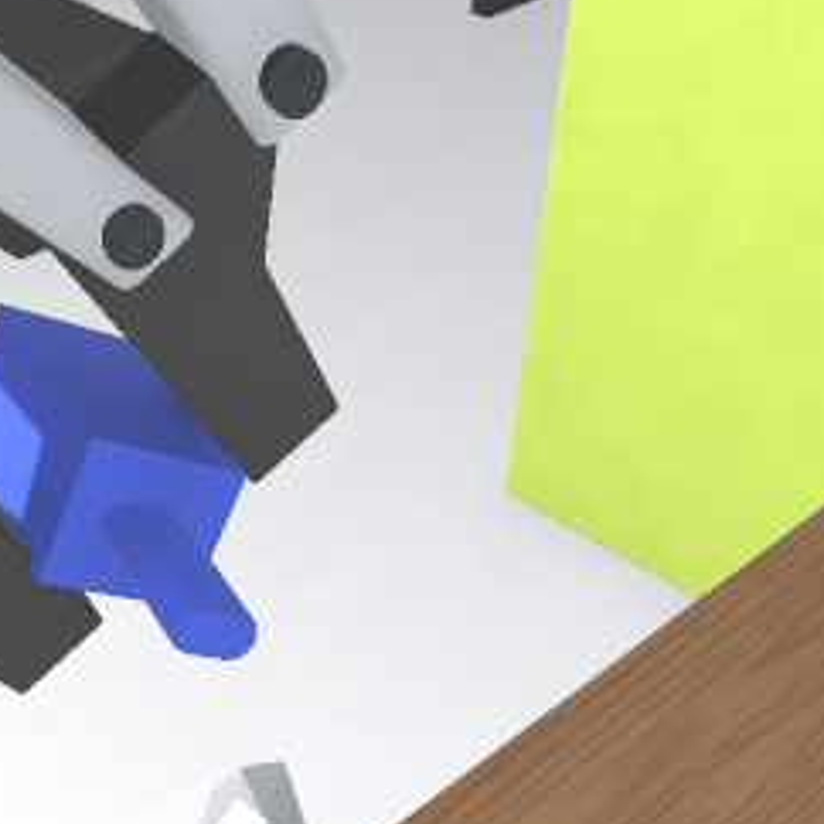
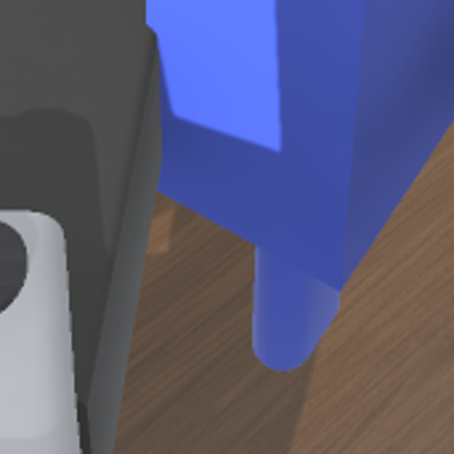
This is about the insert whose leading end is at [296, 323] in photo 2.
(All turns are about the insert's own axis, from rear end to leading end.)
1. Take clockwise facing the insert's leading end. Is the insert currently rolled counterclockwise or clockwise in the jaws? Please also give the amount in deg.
counterclockwise, 30°

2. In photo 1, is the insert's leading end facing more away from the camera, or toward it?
toward

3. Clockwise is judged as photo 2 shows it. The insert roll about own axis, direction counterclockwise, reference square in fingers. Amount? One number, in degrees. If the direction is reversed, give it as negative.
-30
